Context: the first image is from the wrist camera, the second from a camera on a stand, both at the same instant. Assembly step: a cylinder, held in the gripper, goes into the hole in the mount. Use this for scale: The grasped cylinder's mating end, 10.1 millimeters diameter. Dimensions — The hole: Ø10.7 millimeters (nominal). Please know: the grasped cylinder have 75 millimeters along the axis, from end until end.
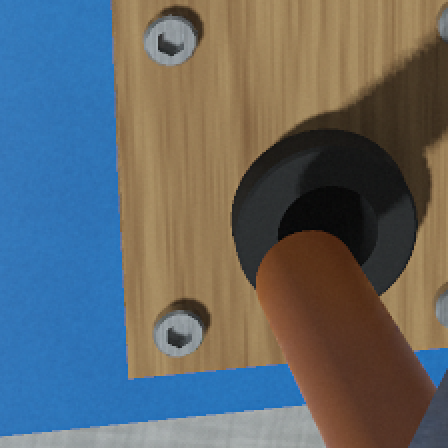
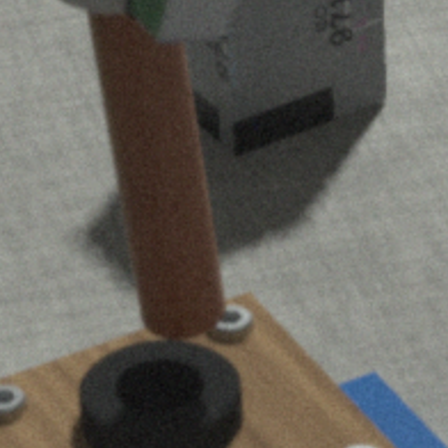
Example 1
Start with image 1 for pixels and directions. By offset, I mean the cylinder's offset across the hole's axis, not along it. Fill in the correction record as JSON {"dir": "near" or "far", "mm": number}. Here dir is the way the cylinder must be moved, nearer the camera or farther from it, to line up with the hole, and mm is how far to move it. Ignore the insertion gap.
{"dir": "far", "mm": 1.1}

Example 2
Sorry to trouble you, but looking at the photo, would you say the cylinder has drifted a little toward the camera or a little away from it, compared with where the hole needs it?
toward

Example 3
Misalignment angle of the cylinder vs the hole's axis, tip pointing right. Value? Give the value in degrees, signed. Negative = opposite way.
-6

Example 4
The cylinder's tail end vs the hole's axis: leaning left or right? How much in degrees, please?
right, 6°

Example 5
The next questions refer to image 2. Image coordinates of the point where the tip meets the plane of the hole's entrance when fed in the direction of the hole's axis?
(188, 376)

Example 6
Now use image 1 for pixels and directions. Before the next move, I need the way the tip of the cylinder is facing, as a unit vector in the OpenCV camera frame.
[-0.28, -0.18, 0.94]

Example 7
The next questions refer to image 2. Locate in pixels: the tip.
(184, 314)

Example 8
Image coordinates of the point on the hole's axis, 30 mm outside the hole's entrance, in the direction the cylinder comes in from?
(144, 178)

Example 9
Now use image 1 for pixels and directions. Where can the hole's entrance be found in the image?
(328, 233)

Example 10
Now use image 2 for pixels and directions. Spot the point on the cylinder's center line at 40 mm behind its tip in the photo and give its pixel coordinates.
(138, 44)

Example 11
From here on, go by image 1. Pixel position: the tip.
(305, 276)

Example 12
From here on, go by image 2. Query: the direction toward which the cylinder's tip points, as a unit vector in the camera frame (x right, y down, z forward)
[0.07, 0.76, 0.65]

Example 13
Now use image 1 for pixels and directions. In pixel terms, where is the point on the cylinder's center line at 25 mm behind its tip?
(375, 406)

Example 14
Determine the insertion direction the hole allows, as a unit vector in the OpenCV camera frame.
[-0.19, -0.21, 0.96]

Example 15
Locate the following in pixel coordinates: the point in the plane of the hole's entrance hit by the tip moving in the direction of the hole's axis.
(292, 235)

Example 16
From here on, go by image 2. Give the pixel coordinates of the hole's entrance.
(159, 386)

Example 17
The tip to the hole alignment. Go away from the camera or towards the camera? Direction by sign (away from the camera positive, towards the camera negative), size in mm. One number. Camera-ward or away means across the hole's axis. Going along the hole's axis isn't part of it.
-1.5

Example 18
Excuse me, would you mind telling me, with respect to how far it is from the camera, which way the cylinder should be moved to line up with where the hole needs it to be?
Nearer the camera

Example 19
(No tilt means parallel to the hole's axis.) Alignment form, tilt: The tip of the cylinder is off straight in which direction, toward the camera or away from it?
The tip is off straight by 4° away from the camera.
